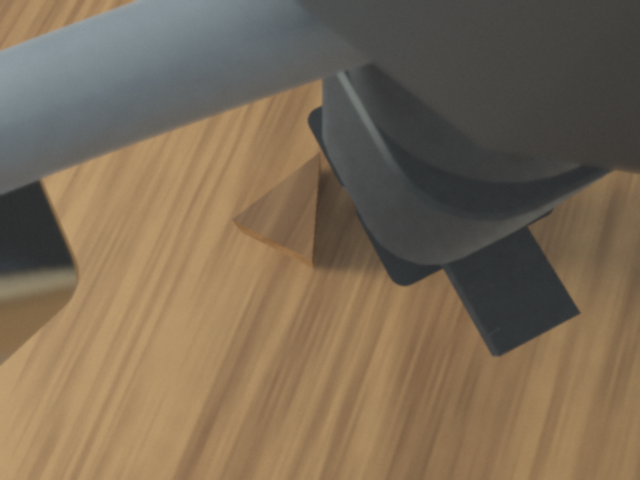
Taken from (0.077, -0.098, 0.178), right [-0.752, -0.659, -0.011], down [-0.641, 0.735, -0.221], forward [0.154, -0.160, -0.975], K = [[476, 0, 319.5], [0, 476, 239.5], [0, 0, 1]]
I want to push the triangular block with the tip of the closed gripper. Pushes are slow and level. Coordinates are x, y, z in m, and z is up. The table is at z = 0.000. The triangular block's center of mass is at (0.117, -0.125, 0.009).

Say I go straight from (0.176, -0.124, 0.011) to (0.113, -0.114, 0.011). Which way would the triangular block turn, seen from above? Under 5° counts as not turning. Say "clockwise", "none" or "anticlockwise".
anticlockwise

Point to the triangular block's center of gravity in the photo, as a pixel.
(290, 216)
